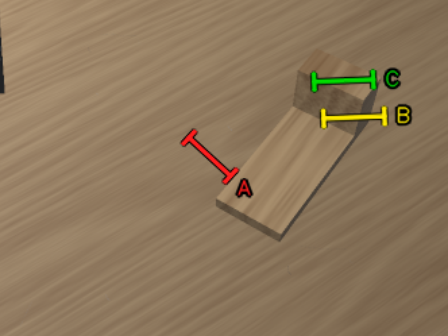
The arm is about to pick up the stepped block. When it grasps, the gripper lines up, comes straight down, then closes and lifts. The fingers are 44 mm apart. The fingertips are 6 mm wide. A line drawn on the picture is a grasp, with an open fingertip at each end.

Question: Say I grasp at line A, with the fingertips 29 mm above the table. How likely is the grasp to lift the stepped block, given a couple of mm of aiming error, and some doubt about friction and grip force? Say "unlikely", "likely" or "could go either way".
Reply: unlikely
